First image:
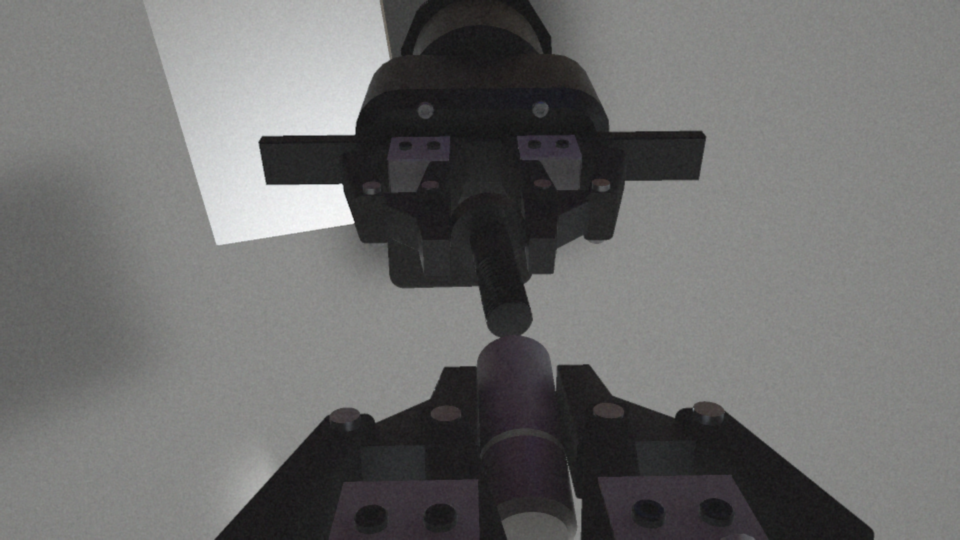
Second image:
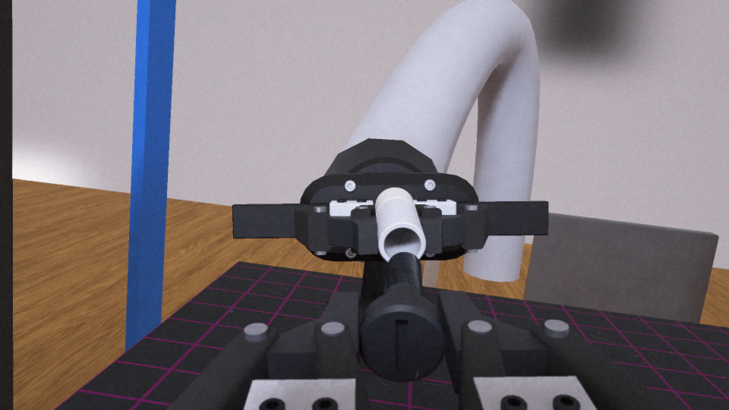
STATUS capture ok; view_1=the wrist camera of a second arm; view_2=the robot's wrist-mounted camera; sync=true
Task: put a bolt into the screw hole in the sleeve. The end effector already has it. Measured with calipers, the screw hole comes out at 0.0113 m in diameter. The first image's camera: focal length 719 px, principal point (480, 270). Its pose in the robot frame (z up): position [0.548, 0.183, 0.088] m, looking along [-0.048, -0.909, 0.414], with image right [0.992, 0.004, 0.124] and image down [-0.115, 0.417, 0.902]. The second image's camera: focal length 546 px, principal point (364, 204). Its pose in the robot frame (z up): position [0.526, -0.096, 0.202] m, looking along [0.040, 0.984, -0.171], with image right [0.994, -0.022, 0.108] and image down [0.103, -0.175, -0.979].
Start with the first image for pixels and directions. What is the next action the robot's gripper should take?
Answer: Swing the bolt's tail end 5° right, pivoting on its leading end. Move the bolt 2.5 mm to the far side. Then slide it straight in.
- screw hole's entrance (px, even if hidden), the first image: (513, 363)
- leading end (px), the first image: (509, 320)
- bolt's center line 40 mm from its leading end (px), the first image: (486, 226)
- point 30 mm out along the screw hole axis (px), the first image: (505, 279)
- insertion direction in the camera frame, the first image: [0.02, 0.53, -0.85]
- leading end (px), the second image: (404, 267)
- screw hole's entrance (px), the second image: (402, 245)
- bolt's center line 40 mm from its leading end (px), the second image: (401, 344)
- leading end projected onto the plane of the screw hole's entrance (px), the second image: (401, 252)
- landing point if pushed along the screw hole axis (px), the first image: (512, 353)
